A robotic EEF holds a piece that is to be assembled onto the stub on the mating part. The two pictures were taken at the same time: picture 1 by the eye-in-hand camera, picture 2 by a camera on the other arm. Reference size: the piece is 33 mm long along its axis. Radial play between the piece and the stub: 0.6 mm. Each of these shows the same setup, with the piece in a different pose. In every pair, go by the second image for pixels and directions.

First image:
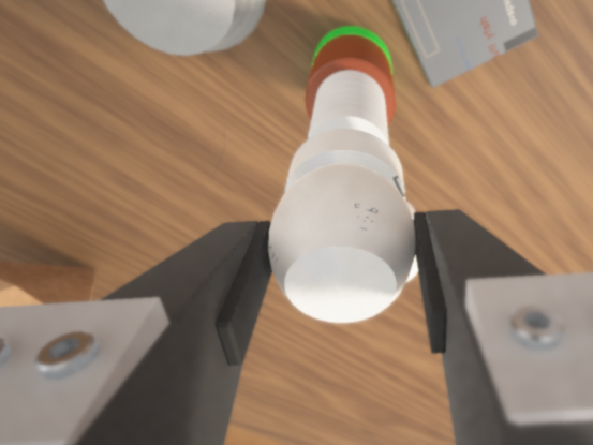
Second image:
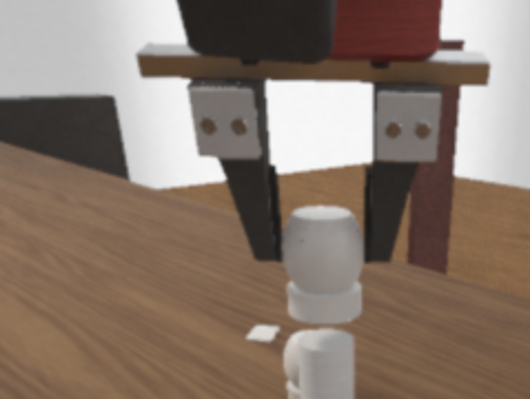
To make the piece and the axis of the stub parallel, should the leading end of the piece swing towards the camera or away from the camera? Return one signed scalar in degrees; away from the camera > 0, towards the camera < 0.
0.0
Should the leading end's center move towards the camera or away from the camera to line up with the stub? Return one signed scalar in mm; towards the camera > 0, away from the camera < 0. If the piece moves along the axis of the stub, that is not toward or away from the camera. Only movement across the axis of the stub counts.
0.0

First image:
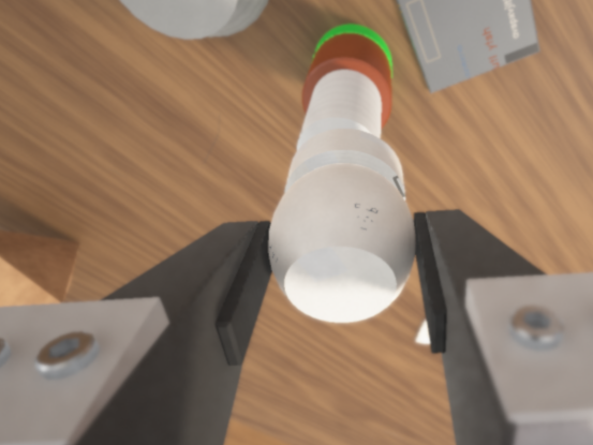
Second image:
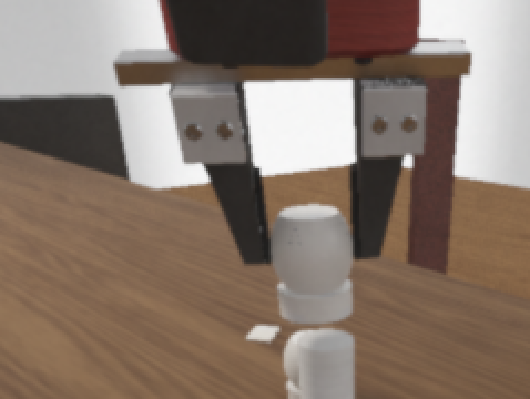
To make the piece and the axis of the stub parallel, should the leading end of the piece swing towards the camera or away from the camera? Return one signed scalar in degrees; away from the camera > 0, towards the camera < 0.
-0.9
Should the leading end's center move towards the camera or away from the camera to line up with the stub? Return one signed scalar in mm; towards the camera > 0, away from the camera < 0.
-0.5

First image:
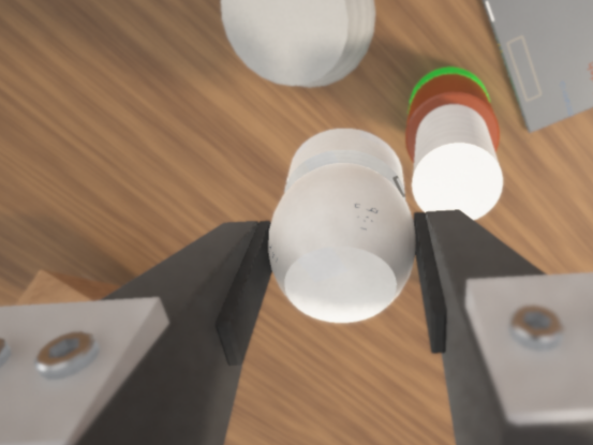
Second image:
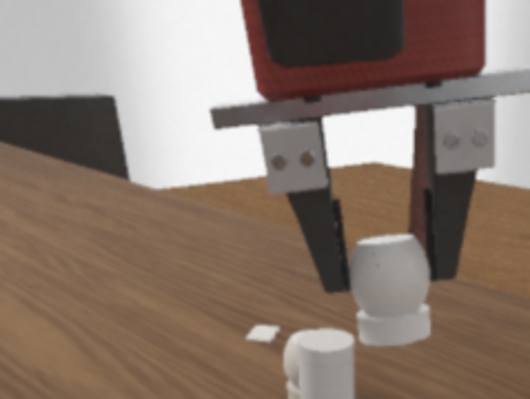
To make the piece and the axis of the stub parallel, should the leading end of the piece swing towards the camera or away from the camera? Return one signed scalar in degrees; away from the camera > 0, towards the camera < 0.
+8.2
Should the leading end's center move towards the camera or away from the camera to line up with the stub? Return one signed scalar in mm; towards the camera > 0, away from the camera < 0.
-2.3

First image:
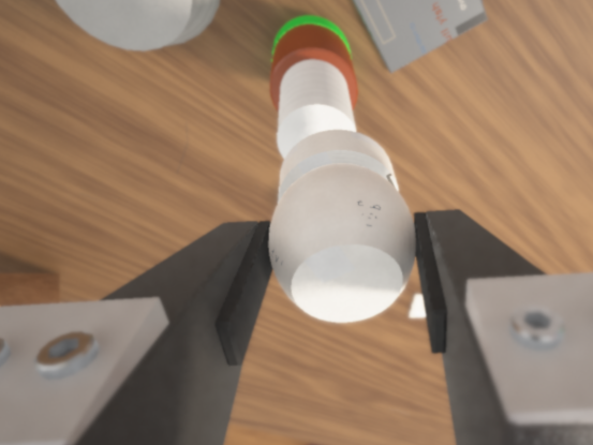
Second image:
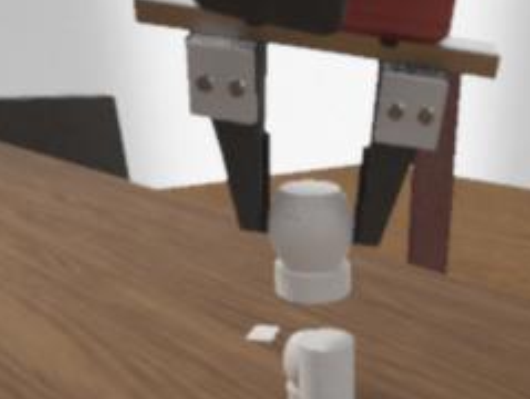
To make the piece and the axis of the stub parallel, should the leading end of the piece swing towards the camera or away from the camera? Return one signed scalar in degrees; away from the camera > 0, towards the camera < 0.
-2.6
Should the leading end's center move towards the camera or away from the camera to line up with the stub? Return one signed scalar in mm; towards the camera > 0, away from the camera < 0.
-0.1

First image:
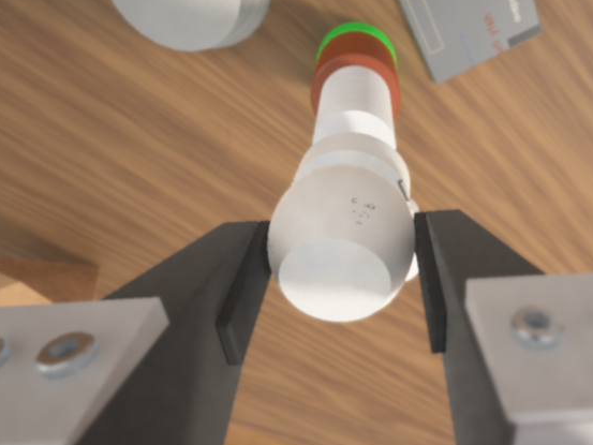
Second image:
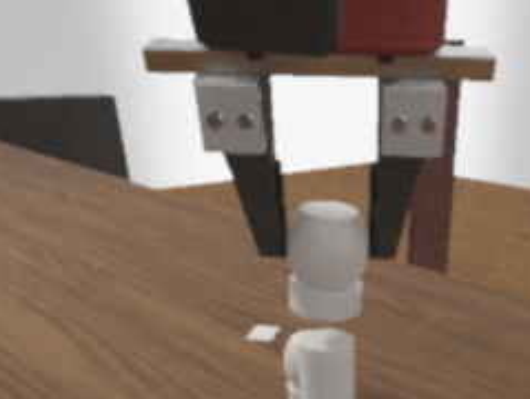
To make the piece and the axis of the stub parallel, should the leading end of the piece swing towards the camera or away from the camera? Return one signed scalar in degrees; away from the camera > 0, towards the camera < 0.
-4.3
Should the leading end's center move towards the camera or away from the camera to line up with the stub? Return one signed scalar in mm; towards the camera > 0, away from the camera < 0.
+2.0
